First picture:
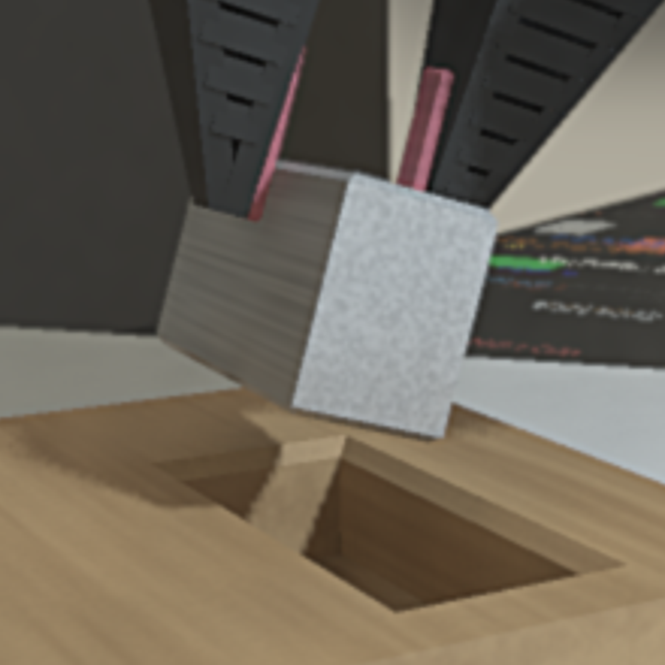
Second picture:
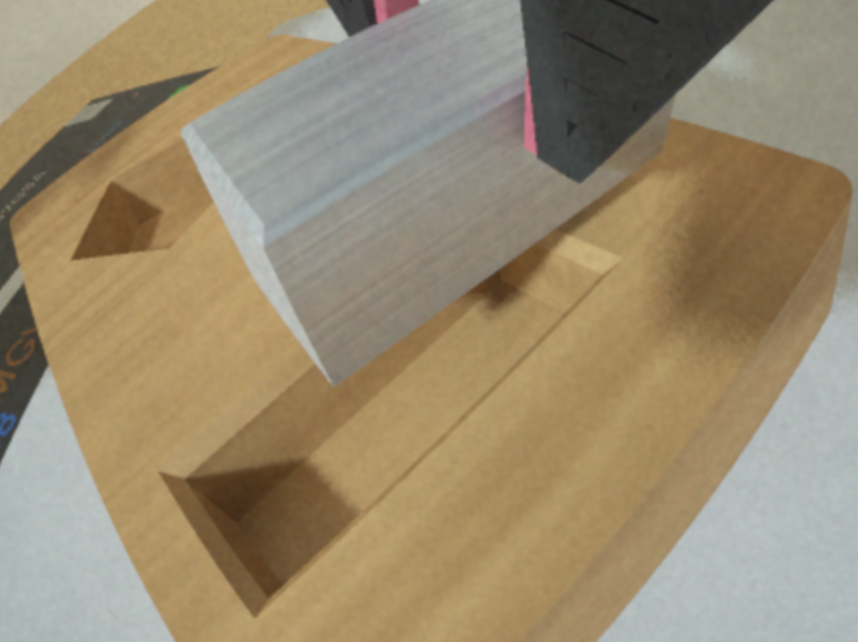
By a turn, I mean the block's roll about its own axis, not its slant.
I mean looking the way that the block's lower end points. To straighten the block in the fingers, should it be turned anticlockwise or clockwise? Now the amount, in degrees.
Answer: 7° anticlockwise
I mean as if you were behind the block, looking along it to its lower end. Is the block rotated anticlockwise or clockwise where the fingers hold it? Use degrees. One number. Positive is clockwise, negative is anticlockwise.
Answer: 7
